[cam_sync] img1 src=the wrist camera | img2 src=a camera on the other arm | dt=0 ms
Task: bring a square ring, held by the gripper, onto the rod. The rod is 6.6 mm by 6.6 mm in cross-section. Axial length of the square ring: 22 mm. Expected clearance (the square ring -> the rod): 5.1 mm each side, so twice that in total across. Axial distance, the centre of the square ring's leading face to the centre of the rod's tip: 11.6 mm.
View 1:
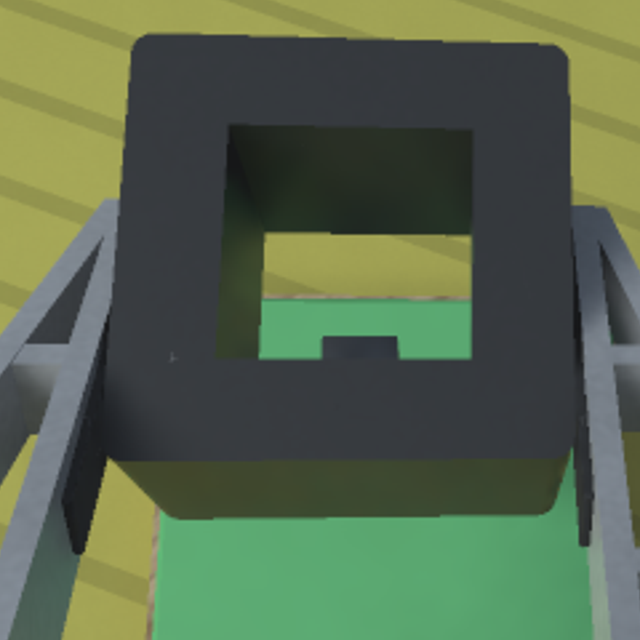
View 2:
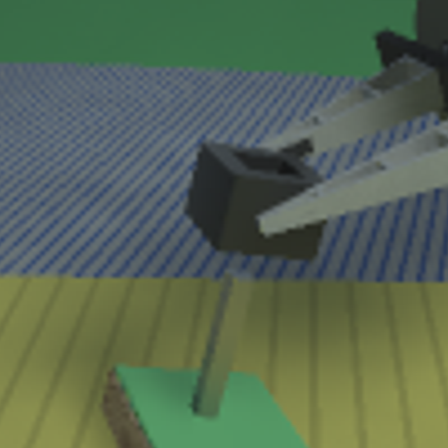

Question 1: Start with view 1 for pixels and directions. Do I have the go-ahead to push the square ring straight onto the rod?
Yes. It's lined up and straight, so guide it straight on.
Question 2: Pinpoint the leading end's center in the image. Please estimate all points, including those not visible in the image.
(366, 331)
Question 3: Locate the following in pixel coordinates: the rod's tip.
(358, 372)
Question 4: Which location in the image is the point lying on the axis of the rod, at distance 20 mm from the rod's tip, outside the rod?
(343, 303)
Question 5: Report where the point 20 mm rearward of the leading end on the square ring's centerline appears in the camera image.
(350, 248)
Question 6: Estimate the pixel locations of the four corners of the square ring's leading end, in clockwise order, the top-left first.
(184, 154), (552, 161), (556, 515), (159, 520)
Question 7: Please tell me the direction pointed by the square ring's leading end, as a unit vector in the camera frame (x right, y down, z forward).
[-0.13, 0.31, 0.94]
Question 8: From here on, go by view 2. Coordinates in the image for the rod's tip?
(240, 274)
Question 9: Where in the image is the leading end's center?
(248, 235)
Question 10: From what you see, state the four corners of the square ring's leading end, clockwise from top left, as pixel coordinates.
(182, 210), (276, 221), (316, 262), (215, 251)
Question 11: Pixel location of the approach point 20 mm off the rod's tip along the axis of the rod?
(257, 210)
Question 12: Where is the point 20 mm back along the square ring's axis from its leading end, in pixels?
(265, 169)
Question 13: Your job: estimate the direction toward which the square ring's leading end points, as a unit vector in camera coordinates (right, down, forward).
[-0.24, 0.91, 0.35]
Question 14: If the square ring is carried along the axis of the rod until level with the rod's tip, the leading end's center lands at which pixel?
(238, 272)
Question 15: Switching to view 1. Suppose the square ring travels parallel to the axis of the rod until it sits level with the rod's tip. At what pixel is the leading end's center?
(373, 369)
